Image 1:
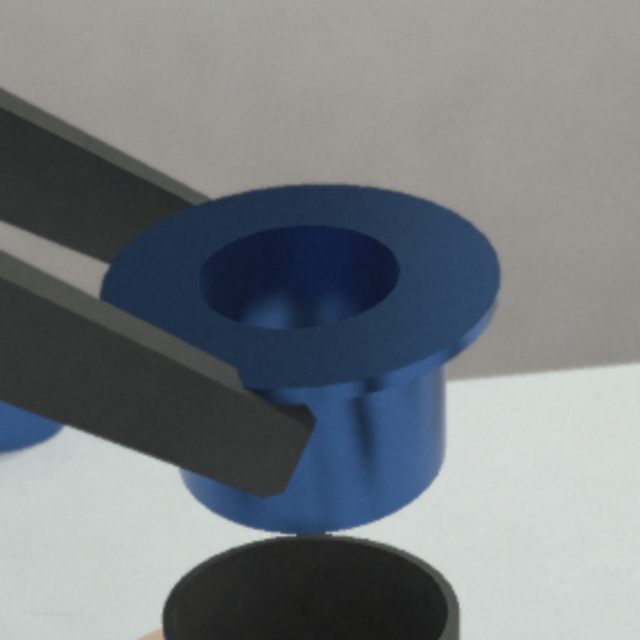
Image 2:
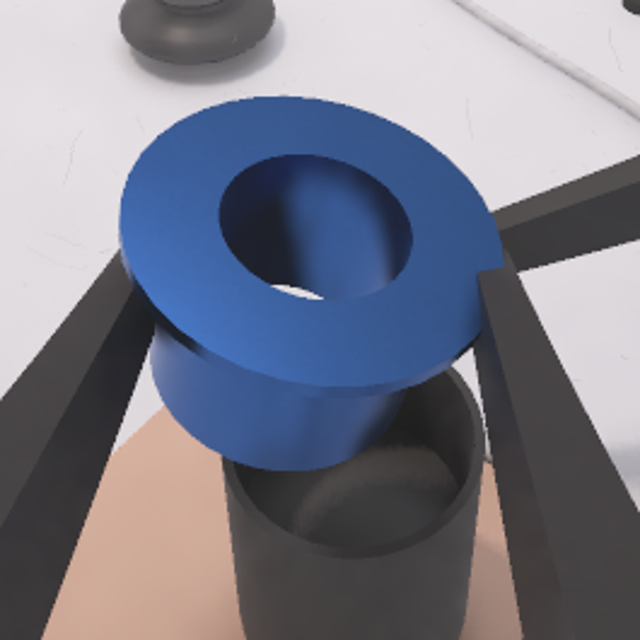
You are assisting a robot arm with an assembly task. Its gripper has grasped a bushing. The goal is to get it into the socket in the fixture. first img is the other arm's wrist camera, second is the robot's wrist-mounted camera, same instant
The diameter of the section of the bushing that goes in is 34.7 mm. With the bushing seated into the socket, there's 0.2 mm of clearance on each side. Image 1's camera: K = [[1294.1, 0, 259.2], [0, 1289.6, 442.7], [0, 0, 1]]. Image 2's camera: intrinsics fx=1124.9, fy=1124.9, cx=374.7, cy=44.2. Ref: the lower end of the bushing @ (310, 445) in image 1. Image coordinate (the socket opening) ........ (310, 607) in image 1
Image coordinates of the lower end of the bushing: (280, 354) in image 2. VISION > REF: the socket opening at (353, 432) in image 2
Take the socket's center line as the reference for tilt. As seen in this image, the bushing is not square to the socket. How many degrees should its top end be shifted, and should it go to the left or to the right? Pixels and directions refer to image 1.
2 degrees, to the right
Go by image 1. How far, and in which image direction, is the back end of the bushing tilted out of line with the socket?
2° to the left
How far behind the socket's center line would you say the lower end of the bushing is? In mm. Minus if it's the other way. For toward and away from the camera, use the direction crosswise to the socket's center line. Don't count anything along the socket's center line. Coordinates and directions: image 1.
9.7
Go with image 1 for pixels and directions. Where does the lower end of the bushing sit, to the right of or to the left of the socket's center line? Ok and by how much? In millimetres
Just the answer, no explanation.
Right, 0.7 mm
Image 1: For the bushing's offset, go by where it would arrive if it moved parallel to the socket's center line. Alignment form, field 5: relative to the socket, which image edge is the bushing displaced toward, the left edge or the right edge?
Right edge
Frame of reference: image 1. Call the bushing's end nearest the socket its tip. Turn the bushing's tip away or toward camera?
toward
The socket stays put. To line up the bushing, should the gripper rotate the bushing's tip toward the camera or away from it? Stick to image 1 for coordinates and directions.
Rotate the tip 12° toward the camera.
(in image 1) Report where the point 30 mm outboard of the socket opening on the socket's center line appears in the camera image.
(303, 393)
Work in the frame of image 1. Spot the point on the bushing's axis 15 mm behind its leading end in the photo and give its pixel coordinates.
(303, 348)
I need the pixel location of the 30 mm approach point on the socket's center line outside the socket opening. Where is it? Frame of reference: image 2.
(353, 292)
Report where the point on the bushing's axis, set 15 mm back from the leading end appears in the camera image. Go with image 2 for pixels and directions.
(301, 280)
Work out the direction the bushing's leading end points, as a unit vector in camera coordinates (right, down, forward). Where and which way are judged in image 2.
[-0.22, 0.78, 0.58]
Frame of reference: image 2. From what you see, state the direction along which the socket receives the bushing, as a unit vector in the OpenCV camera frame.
[-0.01, 0.81, 0.59]
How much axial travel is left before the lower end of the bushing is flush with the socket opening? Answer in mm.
18.5 mm
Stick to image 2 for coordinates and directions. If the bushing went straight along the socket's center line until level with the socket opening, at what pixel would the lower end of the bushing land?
(285, 436)
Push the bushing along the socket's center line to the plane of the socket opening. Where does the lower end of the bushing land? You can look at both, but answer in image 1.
(314, 567)
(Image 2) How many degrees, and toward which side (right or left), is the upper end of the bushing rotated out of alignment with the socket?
12° to the right
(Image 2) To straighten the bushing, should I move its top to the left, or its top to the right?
Top to the left
